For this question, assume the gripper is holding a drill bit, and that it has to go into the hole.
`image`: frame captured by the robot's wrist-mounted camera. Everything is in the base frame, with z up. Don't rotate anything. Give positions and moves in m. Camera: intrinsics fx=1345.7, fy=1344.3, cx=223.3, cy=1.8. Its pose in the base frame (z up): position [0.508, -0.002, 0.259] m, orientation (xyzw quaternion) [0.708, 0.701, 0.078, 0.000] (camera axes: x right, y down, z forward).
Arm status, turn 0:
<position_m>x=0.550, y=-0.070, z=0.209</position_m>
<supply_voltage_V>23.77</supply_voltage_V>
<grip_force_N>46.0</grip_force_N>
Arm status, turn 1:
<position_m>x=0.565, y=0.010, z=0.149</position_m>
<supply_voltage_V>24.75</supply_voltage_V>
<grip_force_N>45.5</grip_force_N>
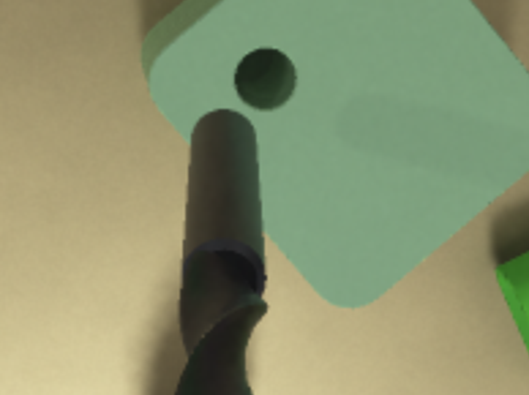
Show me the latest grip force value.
45.5 N
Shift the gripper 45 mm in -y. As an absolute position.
x=0.565, y=-0.035, z=0.149
